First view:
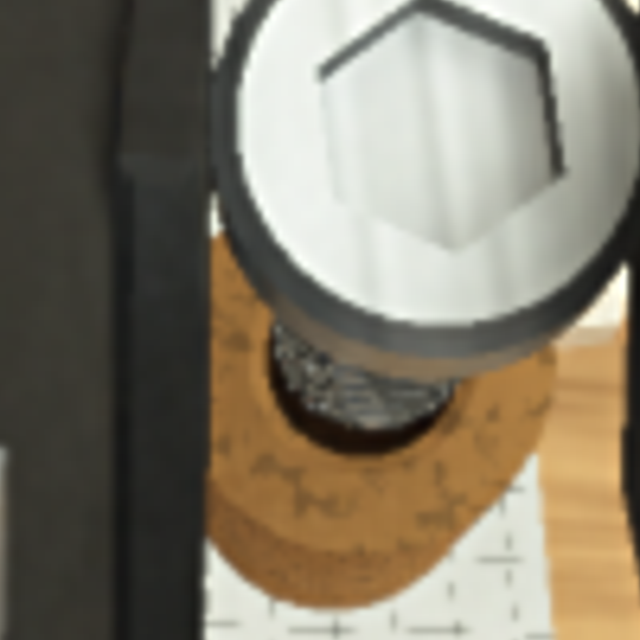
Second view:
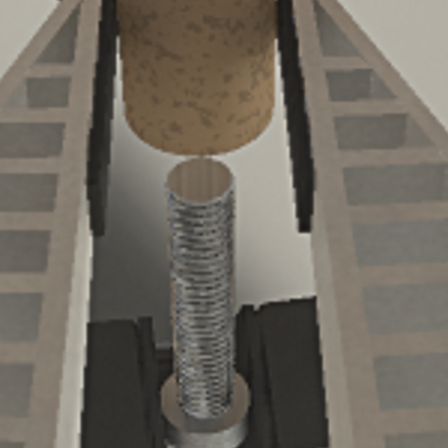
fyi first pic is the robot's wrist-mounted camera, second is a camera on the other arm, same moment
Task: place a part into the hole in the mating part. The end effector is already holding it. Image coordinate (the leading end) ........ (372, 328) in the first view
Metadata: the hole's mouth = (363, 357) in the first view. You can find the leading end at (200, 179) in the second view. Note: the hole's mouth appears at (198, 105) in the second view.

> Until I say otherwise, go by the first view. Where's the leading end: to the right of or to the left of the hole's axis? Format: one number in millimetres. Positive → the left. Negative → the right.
0
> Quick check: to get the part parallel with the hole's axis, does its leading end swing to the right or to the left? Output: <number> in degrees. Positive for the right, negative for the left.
0.2
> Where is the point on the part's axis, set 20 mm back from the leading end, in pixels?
(393, 262)
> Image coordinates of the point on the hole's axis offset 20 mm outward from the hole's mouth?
(380, 300)
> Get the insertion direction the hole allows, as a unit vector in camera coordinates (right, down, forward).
[-0.01, 0.28, 0.96]
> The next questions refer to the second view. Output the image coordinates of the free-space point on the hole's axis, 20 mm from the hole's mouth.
(201, 232)
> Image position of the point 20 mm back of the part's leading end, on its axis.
(202, 292)
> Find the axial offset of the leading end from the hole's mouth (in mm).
11
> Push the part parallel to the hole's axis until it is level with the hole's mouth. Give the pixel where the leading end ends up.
(198, 105)
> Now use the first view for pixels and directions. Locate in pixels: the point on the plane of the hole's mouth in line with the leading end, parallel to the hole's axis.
(363, 358)
